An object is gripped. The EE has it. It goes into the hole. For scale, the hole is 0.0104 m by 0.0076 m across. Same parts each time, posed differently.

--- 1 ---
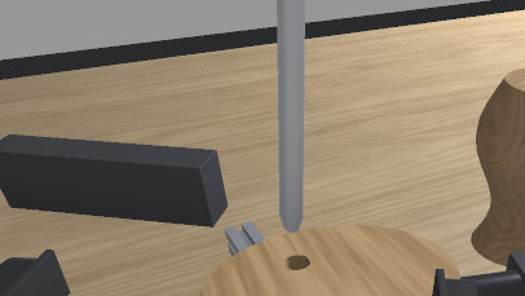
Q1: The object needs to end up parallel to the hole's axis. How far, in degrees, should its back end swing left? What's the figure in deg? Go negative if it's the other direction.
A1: +8
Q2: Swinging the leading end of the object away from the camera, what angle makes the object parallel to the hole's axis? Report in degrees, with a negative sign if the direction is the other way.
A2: +2
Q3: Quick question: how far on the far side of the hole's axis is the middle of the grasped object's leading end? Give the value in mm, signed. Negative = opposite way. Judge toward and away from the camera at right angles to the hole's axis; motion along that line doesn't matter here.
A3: -0.2
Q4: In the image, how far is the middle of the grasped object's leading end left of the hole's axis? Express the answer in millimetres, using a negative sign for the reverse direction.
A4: +0.2
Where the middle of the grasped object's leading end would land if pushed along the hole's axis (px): x=296, y=262
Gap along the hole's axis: 11.5 mm

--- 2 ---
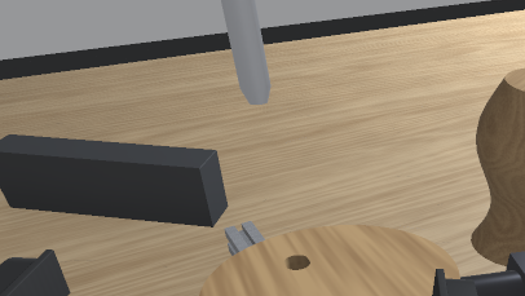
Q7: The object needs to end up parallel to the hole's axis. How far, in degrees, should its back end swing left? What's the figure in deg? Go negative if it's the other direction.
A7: -2
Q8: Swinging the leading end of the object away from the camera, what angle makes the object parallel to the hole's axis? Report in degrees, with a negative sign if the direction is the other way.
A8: -1
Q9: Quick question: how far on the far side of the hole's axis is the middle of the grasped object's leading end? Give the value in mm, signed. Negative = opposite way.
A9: -1.1
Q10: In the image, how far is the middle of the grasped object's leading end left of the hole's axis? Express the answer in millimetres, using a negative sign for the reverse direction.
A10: +3.6
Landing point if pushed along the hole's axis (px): x=285, y=265
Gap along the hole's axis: 48.6 mm

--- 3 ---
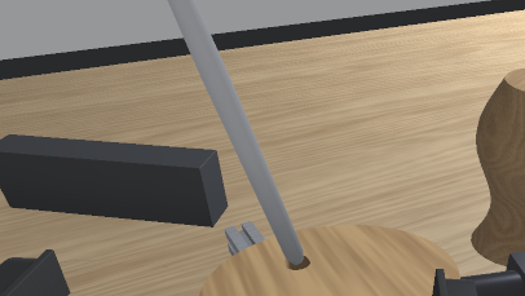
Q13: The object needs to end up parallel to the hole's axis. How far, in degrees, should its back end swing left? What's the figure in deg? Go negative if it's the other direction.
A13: -12
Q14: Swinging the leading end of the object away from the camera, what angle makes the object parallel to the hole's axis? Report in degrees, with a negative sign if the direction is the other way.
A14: -15
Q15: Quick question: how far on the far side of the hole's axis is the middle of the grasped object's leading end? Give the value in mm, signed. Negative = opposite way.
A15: +0.4
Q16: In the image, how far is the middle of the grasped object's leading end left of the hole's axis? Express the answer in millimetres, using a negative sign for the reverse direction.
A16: -0.1
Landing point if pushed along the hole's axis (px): x=297, y=261
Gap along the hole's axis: 0.9 mm

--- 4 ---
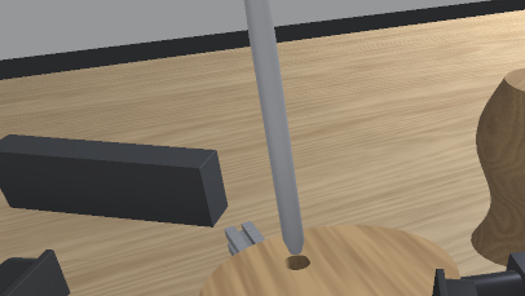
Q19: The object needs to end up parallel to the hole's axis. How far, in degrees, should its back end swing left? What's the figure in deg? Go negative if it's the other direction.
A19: 0
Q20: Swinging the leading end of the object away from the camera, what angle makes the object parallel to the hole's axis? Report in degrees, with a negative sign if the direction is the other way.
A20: 0
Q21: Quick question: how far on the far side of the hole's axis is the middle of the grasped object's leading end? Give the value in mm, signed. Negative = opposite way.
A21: 0.0
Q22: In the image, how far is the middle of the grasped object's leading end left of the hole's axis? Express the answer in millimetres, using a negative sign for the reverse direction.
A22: 0.0
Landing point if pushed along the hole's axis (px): x=297, y=262
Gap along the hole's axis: 4.0 mm

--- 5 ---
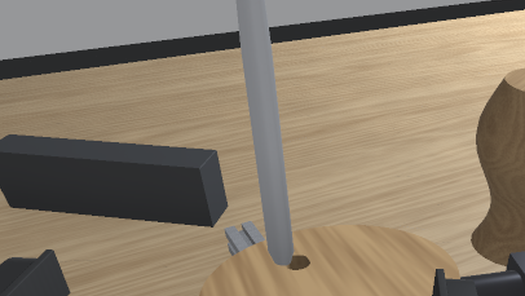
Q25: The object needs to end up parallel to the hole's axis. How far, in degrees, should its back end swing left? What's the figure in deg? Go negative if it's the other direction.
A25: +2
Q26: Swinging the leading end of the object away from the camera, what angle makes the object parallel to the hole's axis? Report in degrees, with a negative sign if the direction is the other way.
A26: +4
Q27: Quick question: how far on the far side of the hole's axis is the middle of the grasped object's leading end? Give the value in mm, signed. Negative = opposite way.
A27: -0.3
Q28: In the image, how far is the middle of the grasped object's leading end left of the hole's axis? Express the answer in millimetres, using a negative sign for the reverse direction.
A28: +4.5
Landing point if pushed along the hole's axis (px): x=282, y=264
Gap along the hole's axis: 0.7 mm

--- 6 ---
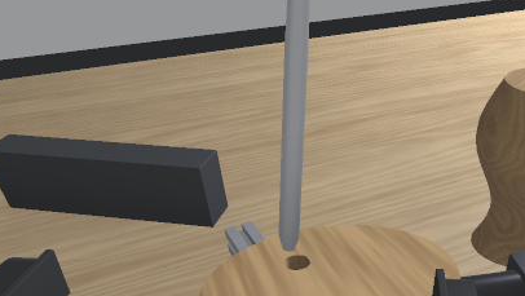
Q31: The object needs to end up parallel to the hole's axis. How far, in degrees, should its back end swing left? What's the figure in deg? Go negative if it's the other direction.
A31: +11
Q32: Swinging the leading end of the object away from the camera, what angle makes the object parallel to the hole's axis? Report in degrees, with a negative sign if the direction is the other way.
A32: +4
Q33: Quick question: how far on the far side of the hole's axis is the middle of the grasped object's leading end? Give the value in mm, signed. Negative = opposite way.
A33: +9.9
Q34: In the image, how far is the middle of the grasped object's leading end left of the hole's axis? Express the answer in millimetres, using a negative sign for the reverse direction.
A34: +2.1
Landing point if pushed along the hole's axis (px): x=288, y=249
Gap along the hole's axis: 0.5 mm

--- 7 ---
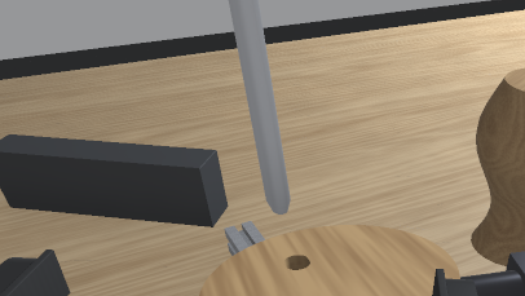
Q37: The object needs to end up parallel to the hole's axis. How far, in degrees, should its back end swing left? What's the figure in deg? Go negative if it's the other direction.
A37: -1
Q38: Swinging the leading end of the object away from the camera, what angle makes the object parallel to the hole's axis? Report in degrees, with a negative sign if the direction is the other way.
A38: -1
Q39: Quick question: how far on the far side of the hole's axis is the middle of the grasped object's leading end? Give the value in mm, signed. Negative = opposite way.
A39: +9.1
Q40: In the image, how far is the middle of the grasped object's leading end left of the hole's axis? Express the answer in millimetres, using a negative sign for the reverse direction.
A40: +2.6
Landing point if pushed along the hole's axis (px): x=286, y=251
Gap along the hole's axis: 14.0 mm

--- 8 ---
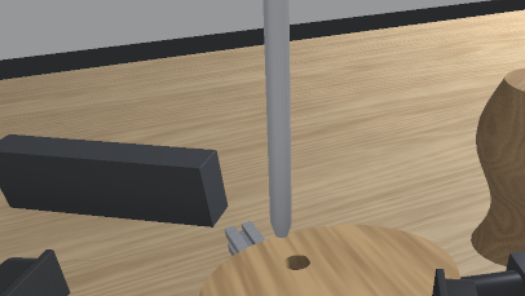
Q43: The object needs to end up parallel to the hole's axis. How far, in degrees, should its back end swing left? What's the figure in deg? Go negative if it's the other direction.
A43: +8
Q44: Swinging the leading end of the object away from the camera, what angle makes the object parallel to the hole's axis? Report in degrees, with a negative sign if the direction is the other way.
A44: +2
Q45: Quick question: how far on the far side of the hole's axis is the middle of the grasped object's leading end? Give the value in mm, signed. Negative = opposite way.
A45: +3.4
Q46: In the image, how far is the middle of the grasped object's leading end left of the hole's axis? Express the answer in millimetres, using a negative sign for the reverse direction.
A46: +3.5
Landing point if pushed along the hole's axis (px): x=285, y=259
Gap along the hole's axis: 8.6 mm
